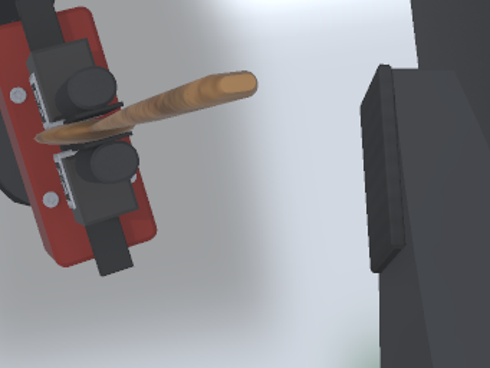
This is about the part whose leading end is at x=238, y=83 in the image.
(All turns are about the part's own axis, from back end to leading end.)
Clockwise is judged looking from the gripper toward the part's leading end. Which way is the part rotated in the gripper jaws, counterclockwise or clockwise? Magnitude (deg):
8° counterclockwise
